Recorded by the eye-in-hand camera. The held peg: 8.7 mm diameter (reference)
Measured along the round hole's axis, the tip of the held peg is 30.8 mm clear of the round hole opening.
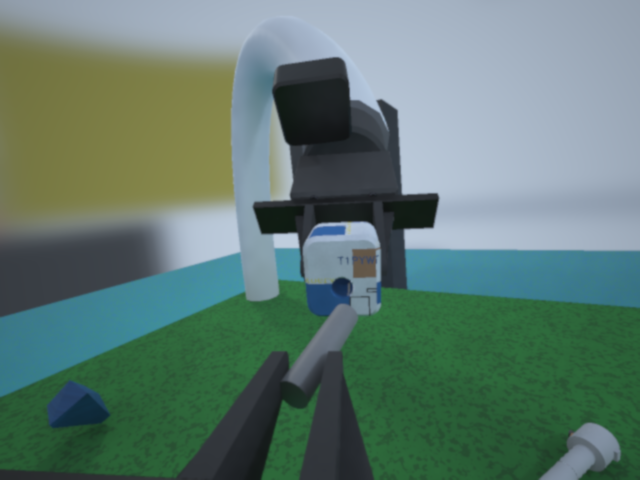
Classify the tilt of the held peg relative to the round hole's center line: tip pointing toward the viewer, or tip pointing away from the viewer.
Toward

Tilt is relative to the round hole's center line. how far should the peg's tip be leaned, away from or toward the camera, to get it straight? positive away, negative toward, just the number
+8°

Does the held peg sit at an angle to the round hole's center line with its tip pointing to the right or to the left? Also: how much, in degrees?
20° right

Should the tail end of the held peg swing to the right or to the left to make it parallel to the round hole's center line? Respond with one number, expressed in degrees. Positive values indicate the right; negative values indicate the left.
20

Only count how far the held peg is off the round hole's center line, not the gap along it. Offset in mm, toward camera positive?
4.0 mm
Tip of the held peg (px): (346, 314)
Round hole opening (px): (342, 287)
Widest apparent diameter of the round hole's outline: 22 px
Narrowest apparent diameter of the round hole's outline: 20 px
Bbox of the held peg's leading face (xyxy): [334, 304, 357, 325]
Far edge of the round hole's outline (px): (341, 297)
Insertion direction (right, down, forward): [0.09, -0.27, 0.96]
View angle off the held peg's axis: 42°
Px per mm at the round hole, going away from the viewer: 2.1
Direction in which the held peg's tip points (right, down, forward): [0.43, -0.36, 0.83]
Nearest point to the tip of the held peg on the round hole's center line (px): (339, 324)
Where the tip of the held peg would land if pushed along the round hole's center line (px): (347, 280)
